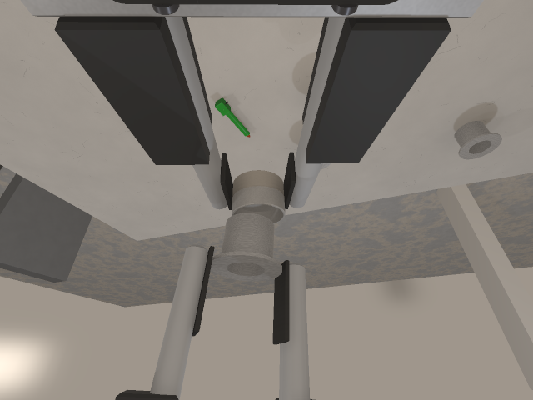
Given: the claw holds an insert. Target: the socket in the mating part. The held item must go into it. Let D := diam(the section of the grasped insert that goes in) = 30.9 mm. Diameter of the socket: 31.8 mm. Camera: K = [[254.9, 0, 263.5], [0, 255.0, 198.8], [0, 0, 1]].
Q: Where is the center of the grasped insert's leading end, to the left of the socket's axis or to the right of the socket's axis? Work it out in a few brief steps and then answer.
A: Leading end at (250, 225), socket at (258, 216)
Gap along the axis ≈ 5.3 mm
Pushed straight in, it lands at (250, 218)
Its miss has a component of 8.4 px to the left
Scale that way ≈ 1.55 px/mm
Offset = 8.4 / 1.55 = 5.4 mm
Final answer: left
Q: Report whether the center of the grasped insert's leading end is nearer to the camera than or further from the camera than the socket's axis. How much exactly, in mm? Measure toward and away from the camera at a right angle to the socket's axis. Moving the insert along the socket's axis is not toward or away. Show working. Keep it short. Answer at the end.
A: Leading end at (250, 225), socket at (258, 216)
Gap along the axis ≈ 5.3 mm
Pushed straight in, it lands at (250, 218)
Its miss has a component of 2.1 px further from the camera
Scale that way ≈ 0.66 px/mm
Offset = 2.1 / 0.66 = 3.2 mm
Final answer: further, 3.2 mm
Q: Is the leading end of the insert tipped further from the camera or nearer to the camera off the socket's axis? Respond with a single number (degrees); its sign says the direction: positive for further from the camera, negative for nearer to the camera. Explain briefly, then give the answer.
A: Leading end at (250, 225)
20 mm back along its center line: (247, 255)
If it were straight, that would be at (250, 256)
The difference has a component of 1.0 px nearer to the camera
At about 0.49 px/mm, that's 1.0 / 0.49 = 2.0 mm
Its rear end leans asin(2.0 / 20) = 6° that way, so its leading end points further from the camera
Final answer: 6
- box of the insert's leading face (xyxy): [226, 212, 274, 236]
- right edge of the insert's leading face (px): (274, 227)
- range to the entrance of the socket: 16.3 cm
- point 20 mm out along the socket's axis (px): (259, 246)
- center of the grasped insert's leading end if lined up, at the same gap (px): (258, 223)
